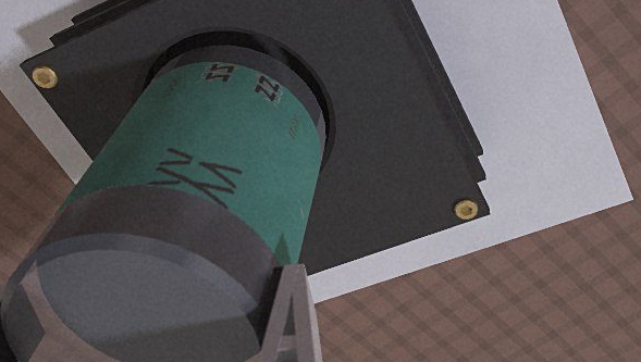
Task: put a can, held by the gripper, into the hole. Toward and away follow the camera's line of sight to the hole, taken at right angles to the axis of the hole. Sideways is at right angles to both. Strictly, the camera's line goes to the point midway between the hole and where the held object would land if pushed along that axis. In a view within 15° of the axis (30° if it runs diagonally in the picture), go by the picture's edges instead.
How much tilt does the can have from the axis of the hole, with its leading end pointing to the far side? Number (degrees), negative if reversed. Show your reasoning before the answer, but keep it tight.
Leading end at (236, 125)
50 mm back along its center line: (184, 238)
If it were straight, that would be at (184, 237)
The difference has a component of 0.7 px to the far side
At about 3.41 px/mm, that's 0.7 / 3.41 = 0.2 mm
Its tail end leans asin(0.2 / 50) = 0° that way
=> 0
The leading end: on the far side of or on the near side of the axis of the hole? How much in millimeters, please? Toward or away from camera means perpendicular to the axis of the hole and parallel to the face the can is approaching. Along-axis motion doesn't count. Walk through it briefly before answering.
Leading end at (236, 125), hole at (234, 121)
Gap along the axis ≈ 0.3 mm
Pushed straight in, it lands at (236, 124)
Its miss has a component of 2.0 px to the far side
Scale that way ≈ 2.97 px/mm
Offset = 2.0 / 2.97 = 0.7 mm
=> 0.7 mm to the far side
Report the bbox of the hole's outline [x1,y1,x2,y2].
[138, 33, 328, 199]
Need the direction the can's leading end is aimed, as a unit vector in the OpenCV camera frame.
[0.04, -0.49, 0.87]
